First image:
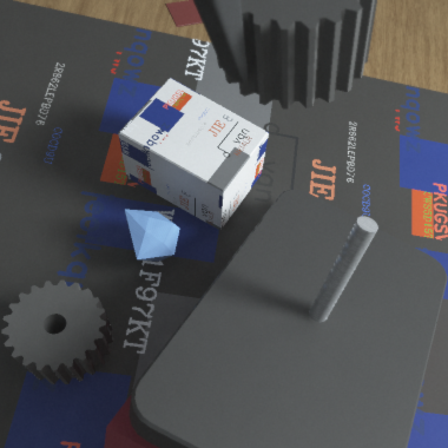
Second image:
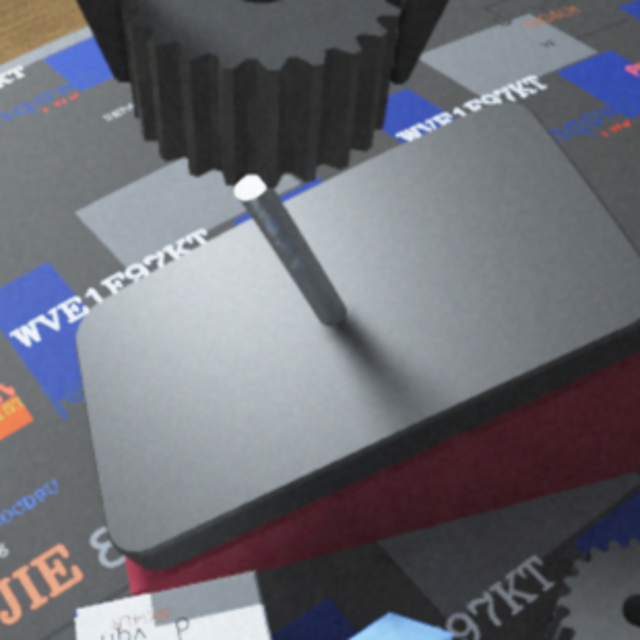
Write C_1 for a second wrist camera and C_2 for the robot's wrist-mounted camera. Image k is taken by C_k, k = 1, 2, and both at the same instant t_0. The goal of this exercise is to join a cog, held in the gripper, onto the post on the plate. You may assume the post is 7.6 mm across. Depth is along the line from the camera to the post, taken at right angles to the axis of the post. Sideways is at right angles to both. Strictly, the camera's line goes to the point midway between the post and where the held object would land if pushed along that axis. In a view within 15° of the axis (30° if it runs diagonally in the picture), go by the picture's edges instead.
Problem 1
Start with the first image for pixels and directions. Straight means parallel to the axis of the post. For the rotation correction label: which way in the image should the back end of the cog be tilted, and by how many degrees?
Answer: Right, 11.2°

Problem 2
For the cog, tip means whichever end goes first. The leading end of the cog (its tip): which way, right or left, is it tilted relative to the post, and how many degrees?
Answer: Right, 11.2°

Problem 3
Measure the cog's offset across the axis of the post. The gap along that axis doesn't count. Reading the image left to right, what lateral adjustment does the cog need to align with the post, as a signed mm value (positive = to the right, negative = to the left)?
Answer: +39.1 mm

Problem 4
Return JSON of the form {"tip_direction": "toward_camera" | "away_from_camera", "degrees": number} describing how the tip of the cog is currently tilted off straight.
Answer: {"tip_direction": "away_from_camera", "degrees": 22.4}

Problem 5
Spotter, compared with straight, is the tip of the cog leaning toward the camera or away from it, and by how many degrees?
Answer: Away from the camera, 22.4°
